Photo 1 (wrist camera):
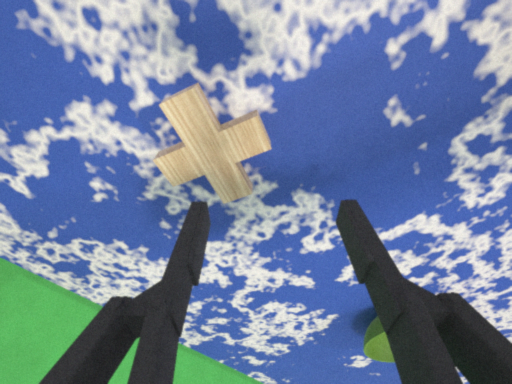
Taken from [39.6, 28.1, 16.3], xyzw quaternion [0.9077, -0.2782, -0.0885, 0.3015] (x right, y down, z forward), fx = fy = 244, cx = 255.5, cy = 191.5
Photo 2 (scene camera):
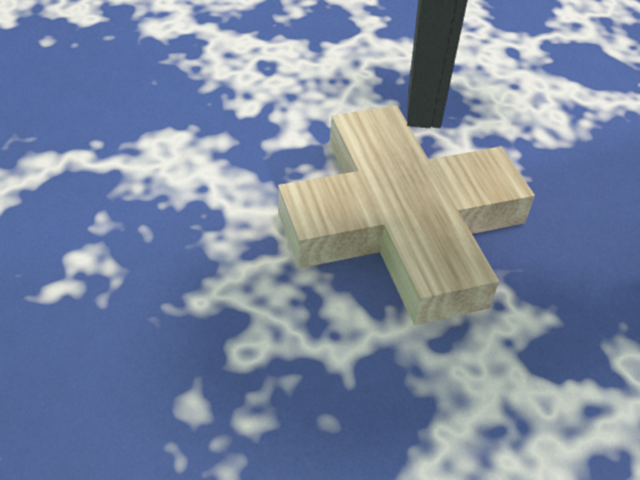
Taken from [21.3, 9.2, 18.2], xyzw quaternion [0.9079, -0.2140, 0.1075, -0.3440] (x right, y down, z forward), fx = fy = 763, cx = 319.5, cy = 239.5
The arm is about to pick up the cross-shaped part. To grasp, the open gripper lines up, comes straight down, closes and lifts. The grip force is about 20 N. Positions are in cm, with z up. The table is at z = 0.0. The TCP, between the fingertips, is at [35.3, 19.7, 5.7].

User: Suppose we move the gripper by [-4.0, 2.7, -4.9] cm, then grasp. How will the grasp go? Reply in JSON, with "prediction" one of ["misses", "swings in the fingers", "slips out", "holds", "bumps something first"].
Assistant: {"prediction": "holds"}

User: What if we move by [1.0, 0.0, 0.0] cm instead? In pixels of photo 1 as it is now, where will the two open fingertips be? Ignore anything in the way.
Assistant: [222, 205] and [353, 204]

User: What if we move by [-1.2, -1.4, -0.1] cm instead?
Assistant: [209, 233] and [328, 232]

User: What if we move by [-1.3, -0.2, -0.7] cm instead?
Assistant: [197, 216] and [316, 215]

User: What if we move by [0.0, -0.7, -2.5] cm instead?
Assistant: [221, 194] and [331, 193]

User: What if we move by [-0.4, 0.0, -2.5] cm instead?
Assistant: [210, 190] and [321, 188]

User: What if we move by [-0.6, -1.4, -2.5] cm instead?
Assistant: [221, 204] and [327, 203]

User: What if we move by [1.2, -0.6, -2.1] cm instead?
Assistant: [234, 188] and [350, 187]

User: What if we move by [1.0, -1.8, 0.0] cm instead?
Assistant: [241, 224] and [364, 222]
